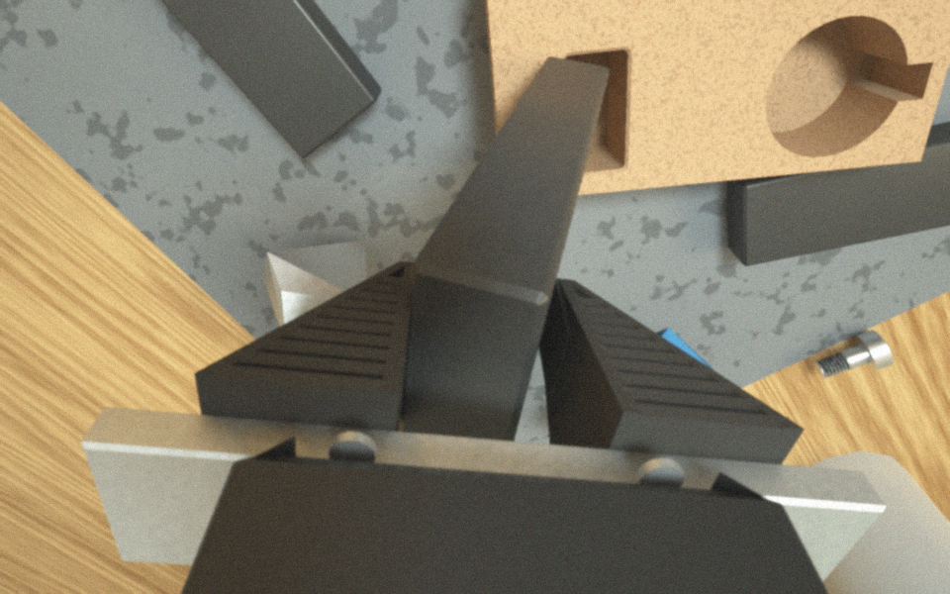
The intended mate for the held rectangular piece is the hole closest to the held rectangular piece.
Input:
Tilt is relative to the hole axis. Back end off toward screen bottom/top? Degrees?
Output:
Toward screen bottom, 4°

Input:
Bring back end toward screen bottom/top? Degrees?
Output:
Toward screen top, 4°

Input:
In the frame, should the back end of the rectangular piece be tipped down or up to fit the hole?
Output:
up

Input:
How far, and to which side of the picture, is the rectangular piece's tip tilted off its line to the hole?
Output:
15° to the right

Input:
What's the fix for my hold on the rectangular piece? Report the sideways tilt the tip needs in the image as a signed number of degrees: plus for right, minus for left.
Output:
-15°

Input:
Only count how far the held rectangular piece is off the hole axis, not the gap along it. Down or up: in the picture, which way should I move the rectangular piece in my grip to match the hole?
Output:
up

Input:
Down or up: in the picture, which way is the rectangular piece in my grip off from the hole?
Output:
down

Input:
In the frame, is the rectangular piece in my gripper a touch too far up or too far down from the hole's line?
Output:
down

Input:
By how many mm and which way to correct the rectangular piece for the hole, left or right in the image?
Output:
10.8 mm right

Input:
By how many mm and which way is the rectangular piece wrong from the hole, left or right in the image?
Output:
10.8 mm left

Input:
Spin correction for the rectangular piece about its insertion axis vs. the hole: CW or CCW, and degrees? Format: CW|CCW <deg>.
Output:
CCW 14

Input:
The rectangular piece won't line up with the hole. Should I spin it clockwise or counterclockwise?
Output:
Spin it 14° counterclockwise.
